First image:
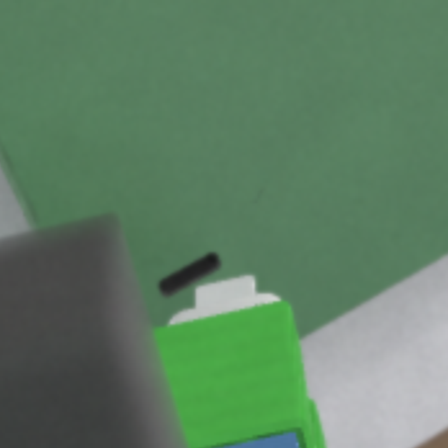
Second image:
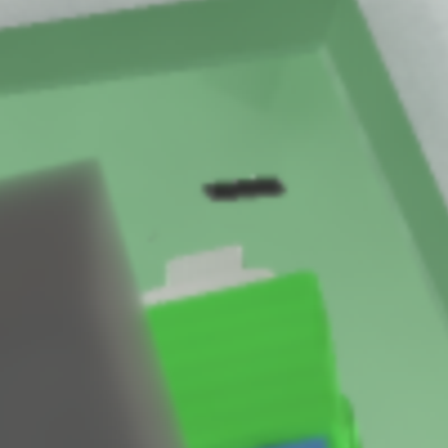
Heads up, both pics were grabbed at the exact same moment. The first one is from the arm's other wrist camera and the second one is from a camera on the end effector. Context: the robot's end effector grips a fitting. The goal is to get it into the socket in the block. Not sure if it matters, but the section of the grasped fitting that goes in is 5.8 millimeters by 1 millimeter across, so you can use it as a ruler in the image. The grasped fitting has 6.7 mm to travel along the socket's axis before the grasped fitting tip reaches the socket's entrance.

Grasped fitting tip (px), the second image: (205, 257)
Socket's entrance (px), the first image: (189, 274)
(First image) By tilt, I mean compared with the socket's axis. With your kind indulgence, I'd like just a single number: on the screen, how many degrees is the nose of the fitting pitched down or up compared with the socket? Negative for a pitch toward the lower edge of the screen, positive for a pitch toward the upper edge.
+14°
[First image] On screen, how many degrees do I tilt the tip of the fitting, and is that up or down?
14°, down
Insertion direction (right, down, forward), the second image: [0.25, -0.60, 0.76]
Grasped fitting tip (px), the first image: (224, 285)
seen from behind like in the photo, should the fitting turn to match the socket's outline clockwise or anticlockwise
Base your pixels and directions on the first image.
anticlockwise
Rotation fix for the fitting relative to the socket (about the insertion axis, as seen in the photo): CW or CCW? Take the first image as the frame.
CCW
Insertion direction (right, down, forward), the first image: [-0.33, -0.17, 0.93]
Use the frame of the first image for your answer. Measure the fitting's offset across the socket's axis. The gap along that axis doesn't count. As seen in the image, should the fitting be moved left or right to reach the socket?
Left
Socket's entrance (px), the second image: (243, 189)
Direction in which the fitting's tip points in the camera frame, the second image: [-0.04, -0.41, 0.91]
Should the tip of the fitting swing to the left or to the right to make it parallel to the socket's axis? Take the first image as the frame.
Left
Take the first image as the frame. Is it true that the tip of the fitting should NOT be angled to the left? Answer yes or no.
no
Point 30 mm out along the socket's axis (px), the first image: (304, 387)
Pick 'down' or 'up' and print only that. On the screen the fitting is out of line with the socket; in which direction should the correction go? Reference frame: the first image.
down
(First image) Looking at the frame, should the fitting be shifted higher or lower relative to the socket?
Lower
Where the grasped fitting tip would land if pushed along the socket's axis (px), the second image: (227, 195)
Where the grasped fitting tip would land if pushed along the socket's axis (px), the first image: (201, 263)
